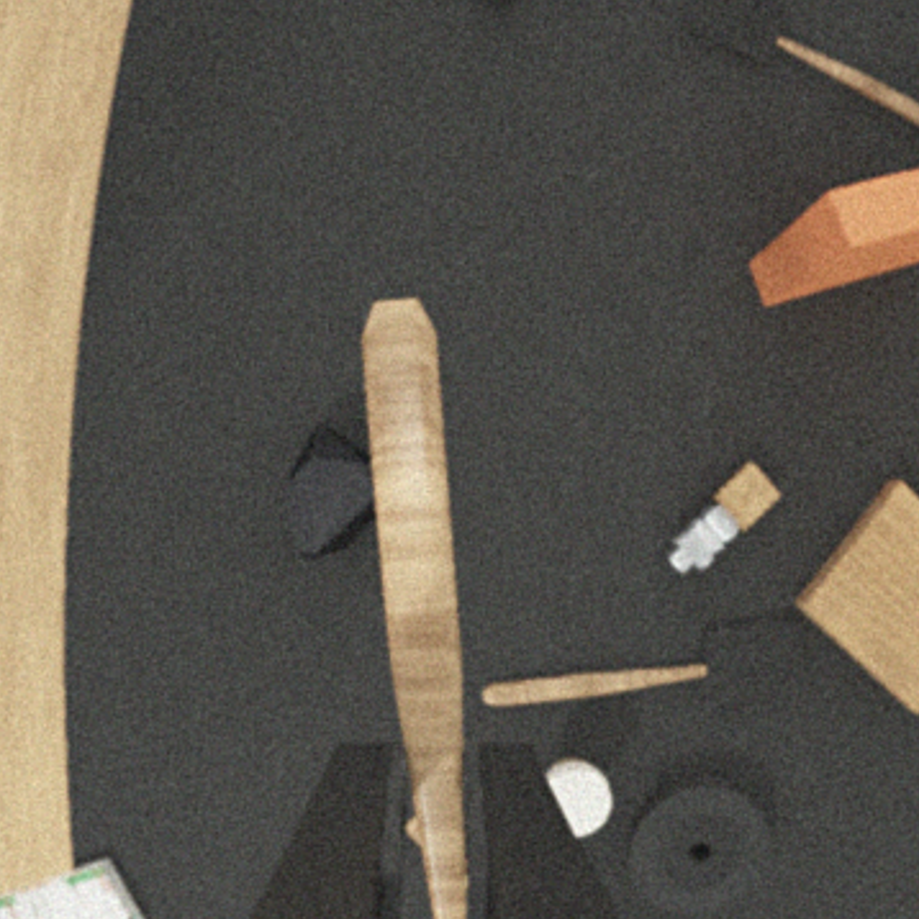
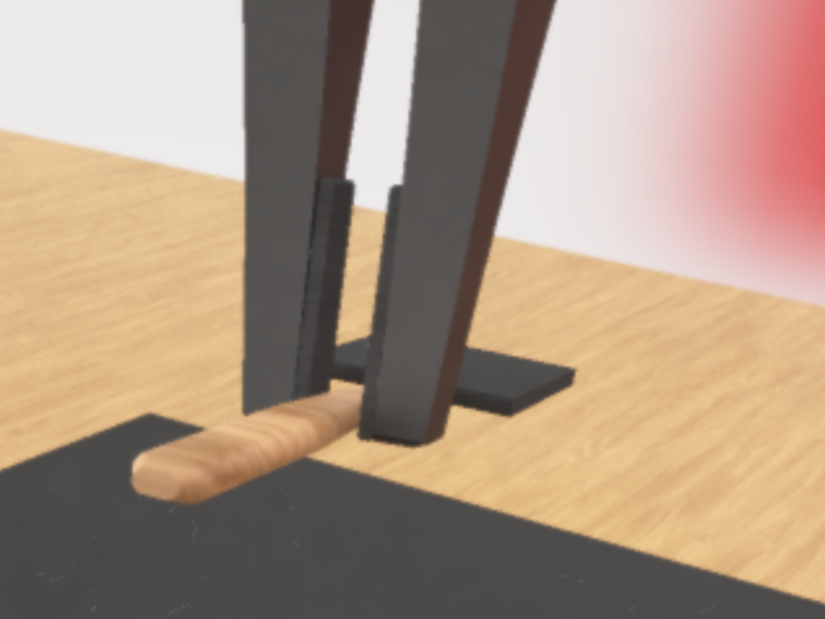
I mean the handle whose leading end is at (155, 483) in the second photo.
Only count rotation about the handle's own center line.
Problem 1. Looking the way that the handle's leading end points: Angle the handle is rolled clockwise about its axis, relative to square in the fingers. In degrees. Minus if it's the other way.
-4

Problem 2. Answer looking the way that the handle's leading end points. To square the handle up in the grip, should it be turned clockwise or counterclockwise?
clockwise

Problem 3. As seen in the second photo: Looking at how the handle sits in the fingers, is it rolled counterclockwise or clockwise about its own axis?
clockwise
